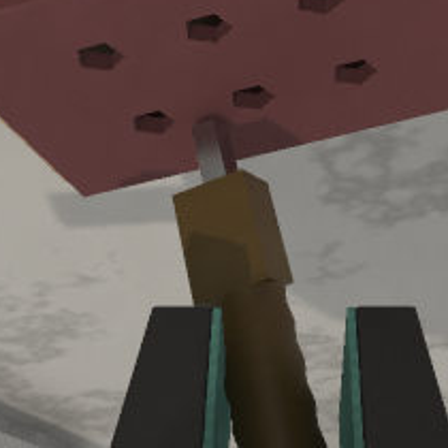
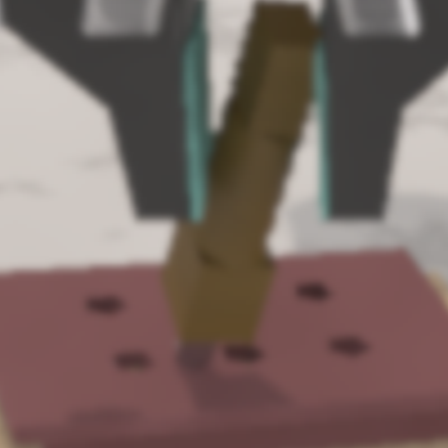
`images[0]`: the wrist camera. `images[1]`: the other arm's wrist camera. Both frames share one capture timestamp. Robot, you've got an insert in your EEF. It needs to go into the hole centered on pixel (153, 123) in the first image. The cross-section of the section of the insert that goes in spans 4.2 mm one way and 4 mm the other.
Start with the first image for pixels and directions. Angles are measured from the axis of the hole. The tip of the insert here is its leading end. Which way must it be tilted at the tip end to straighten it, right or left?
right
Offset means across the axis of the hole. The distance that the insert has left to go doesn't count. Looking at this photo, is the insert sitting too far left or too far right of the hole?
It's sitting too far right.
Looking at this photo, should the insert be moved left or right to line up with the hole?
It should be moved left.
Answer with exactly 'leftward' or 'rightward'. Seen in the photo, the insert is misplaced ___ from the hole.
rightward
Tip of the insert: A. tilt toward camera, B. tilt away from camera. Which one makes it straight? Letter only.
B
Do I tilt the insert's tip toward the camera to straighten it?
No.
